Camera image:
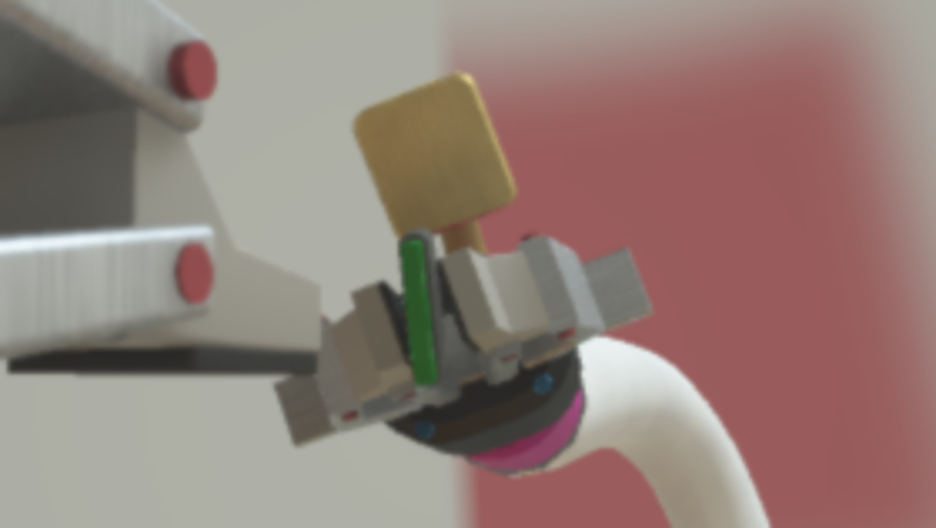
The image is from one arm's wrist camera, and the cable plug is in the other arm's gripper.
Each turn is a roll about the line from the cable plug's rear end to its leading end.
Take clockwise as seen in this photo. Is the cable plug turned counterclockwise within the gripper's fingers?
no
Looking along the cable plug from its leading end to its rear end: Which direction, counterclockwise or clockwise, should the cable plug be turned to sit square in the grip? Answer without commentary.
counterclockwise
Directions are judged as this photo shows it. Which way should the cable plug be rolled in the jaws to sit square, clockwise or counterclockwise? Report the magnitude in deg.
15° counterclockwise
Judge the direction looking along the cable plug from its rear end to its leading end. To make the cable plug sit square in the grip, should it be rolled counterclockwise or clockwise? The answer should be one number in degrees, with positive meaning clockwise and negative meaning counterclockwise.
+15
